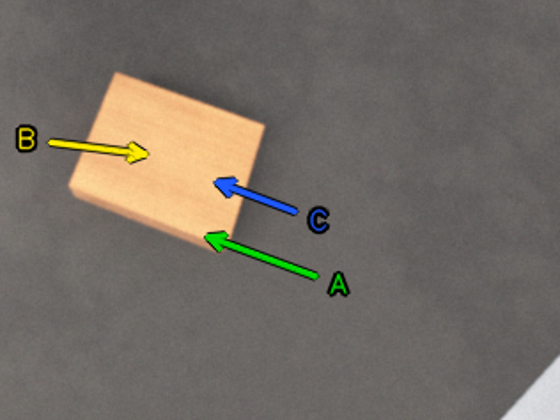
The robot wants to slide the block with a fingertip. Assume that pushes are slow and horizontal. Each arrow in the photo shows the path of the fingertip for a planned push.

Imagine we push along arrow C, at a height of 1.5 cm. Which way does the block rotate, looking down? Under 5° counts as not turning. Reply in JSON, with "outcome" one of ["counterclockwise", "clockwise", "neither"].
{"outcome": "neither"}
